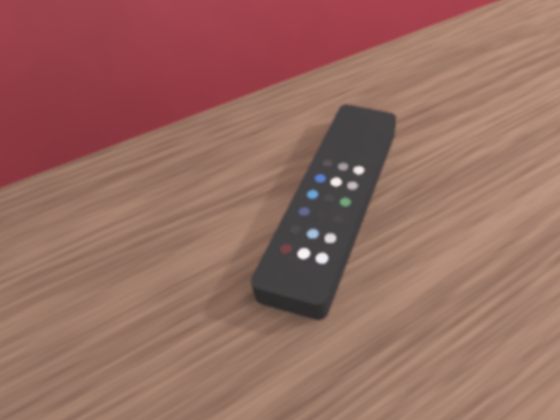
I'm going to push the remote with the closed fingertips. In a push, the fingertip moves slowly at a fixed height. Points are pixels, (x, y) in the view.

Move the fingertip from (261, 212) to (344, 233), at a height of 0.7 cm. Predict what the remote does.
It slides, and turns counterclockwise by about 30° (seen from above).
